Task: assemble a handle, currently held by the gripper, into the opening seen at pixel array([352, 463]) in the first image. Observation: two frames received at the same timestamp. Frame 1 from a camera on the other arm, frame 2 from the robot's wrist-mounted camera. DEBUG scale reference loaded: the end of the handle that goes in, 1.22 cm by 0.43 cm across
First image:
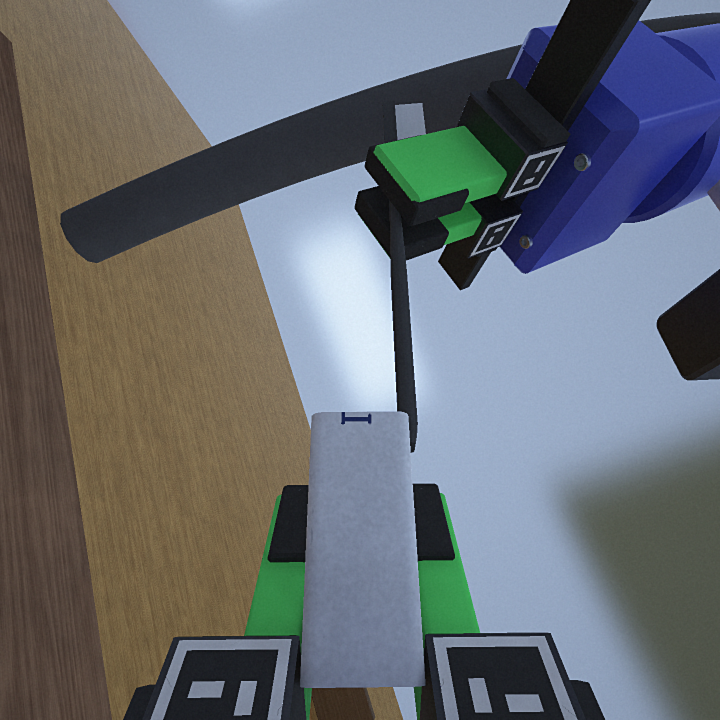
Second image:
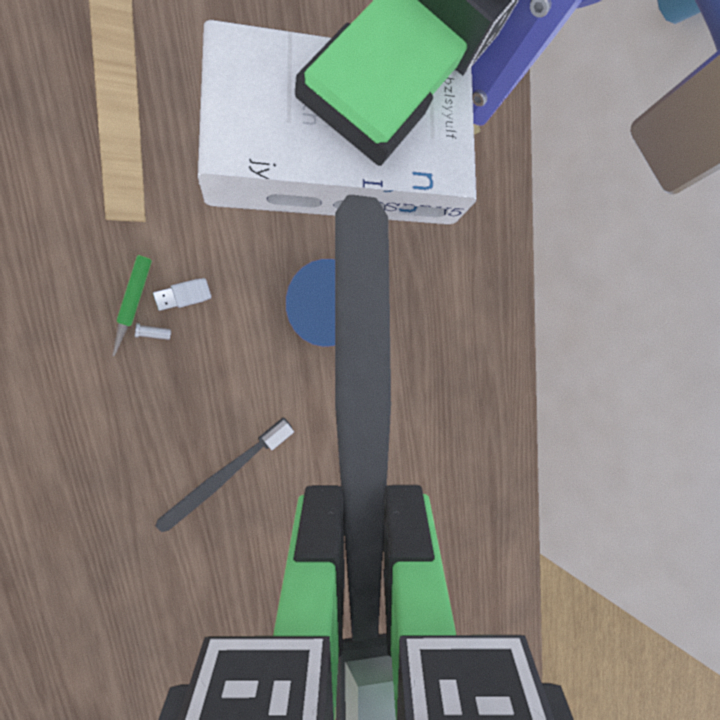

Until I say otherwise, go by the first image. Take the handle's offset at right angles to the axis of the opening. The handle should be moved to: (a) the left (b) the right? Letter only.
a

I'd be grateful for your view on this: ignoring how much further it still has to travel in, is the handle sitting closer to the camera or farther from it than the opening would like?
farther

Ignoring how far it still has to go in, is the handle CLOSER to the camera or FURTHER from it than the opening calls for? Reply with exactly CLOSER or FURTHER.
FURTHER
